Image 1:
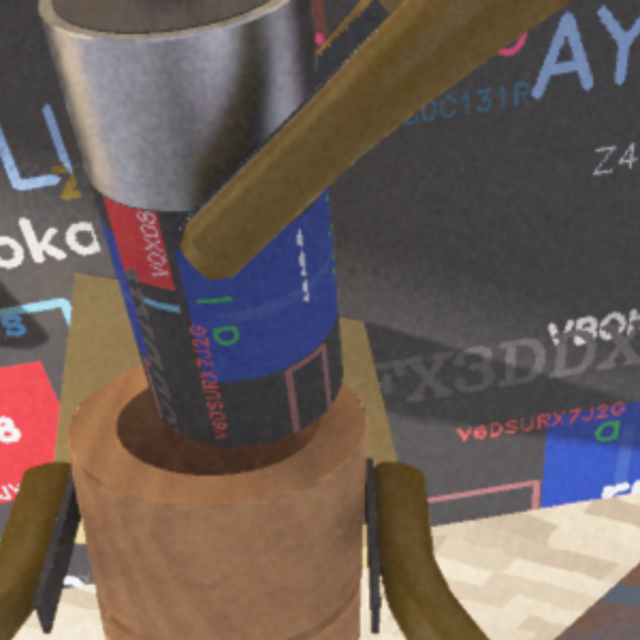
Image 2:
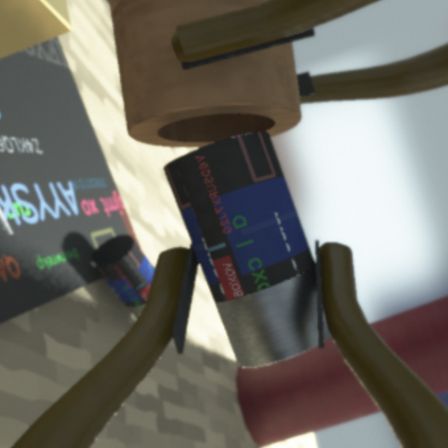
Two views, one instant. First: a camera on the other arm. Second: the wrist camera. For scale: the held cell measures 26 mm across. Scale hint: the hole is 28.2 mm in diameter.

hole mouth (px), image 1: (218, 418)
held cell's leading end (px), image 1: (247, 380)
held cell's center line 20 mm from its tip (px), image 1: (224, 252)
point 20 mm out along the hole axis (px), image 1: (208, 281)
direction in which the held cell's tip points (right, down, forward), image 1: [0.08, 0.65, 0.75]
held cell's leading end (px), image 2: (216, 149)
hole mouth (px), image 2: (217, 129)
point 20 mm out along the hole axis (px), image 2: (228, 211)
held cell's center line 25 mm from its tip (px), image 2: (253, 250)
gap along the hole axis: 5.8 mm
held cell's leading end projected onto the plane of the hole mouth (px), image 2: (213, 125)
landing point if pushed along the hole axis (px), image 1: (249, 417)
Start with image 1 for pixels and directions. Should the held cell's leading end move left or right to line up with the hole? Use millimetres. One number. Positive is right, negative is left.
-4.3
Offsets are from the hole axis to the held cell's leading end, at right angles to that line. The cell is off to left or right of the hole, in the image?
Right
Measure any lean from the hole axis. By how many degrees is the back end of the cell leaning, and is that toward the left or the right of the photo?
6°, toward the left.
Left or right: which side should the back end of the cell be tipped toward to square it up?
Right
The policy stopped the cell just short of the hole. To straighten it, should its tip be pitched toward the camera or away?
Its tip should be pitched toward the camera.
